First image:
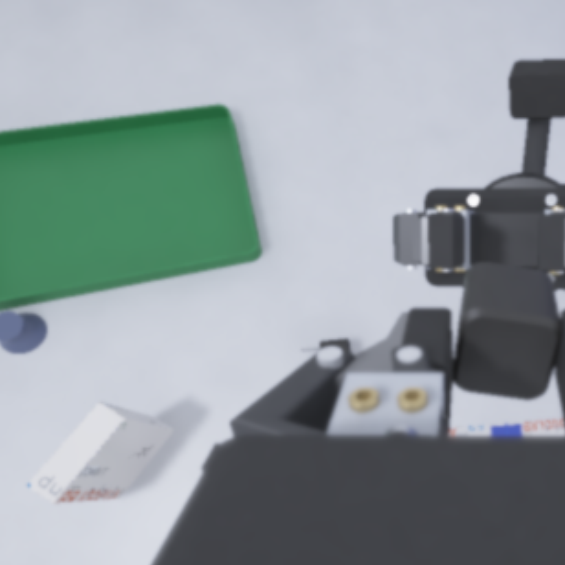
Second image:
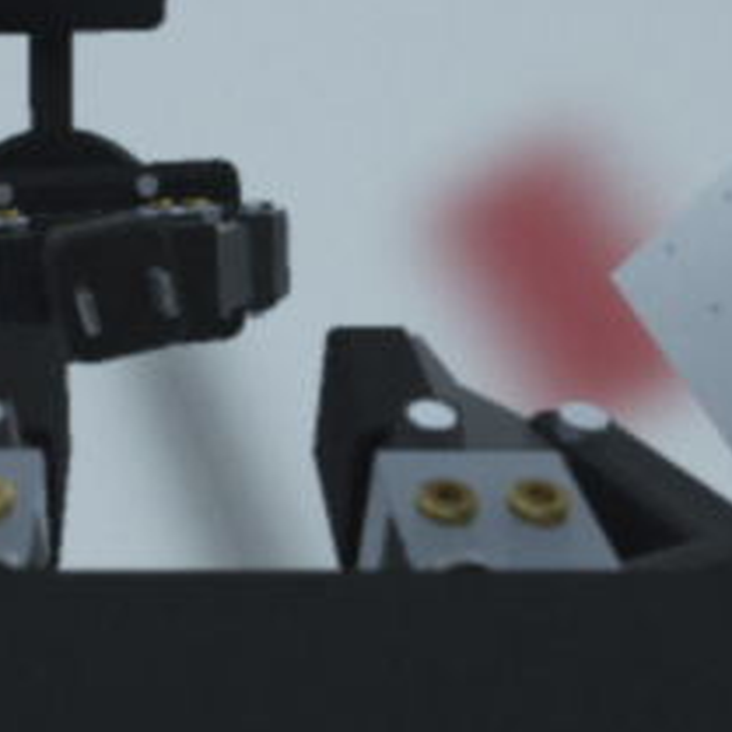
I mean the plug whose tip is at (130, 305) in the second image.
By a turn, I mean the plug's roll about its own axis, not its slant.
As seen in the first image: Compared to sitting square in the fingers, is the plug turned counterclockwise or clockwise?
Clockwise
